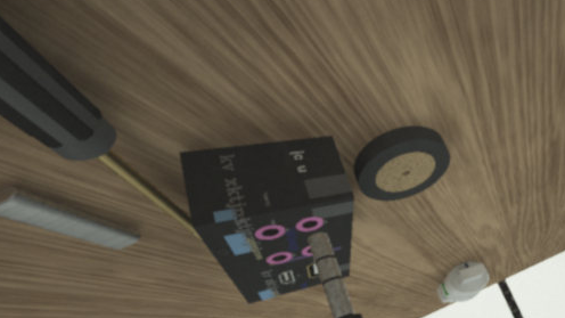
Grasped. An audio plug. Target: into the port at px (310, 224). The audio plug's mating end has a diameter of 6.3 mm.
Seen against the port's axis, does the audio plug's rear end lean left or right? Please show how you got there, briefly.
Leading end at [316, 235]
20 mm back along its center line: [335, 290]
If it were straight, that would be at [333, 290]
The difference has a component of 1.9 px right
At about 3.43 px/mm, that's 1.9 / 3.43 = 0.6 mm
Its rear end leans asin(0.6 / 20) = 2° that way, so its leading end points left
So: Right

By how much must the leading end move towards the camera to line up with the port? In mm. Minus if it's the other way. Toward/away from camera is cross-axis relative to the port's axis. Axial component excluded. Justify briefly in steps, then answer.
Leading end at [316, 235], port at [310, 224]
Gap along the axis ≈ 23.7 mm
Pushed straight in, it lands at [299, 177]
Its miss has a component of 48.1 px towards the camera
Scale that way ≈ 1.4 px/mm
Offset = 48.1 / 1.4 = 34.4 mm
So: -34.4

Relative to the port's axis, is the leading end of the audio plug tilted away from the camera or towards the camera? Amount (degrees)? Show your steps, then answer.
If it were straight, the audio plug would be seen about 63° from end-on
It's seen about 65° from end-on
Its rear end leans 65 - 63 = 2° away from the camera, so its leading end points towards the camera
So: 2 degrees towards
